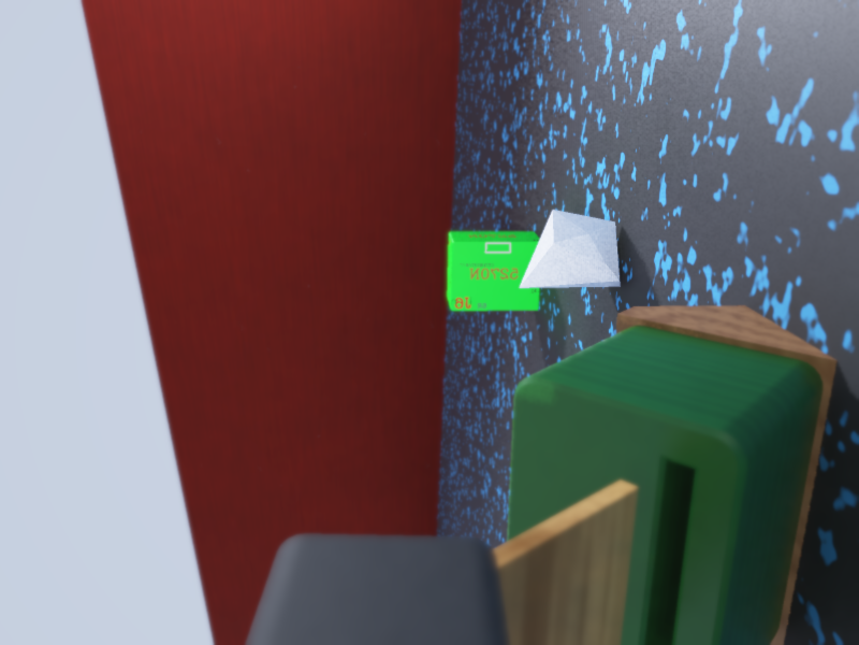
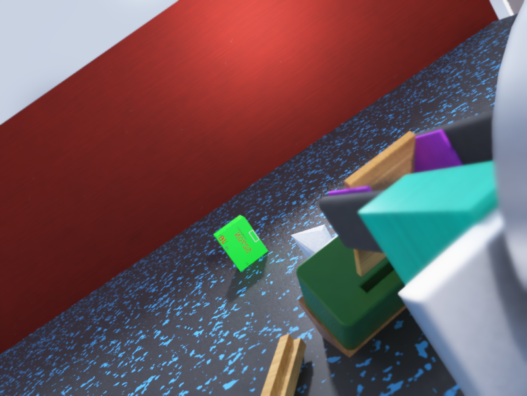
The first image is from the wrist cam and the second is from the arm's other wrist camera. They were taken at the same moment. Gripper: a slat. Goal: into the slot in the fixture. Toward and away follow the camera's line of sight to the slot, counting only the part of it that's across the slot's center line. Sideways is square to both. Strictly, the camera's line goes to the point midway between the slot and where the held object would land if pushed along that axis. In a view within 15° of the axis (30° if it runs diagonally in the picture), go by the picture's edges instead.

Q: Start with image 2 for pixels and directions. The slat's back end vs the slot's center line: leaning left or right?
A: left
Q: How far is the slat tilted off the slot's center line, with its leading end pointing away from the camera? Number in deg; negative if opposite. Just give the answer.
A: -5
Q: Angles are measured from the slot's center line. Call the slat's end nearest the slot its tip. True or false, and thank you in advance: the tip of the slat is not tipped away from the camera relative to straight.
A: True
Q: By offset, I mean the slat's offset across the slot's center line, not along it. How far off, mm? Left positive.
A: 2.5 mm
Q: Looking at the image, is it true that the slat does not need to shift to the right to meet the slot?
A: No
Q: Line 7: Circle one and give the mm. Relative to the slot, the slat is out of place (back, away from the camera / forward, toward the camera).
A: Back, away from the camera, 2.1 mm
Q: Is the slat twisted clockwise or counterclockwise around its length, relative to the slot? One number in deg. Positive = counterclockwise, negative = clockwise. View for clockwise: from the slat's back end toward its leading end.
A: 1
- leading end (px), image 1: [619, 582]
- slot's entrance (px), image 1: [666, 565]
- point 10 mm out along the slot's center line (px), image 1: [635, 598]
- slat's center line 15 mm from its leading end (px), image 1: [552, 629]
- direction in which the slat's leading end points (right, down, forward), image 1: [0.73, -0.18, 0.67]
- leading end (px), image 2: [385, 253]
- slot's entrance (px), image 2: [389, 266]
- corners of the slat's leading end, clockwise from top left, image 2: [357, 273], [407, 231], [412, 234], [361, 277]
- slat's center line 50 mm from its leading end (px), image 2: [381, 178]
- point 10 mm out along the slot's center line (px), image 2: [390, 256]
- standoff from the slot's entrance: 8.2 mm
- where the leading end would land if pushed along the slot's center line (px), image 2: [384, 261]
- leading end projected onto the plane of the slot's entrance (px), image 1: [645, 556]
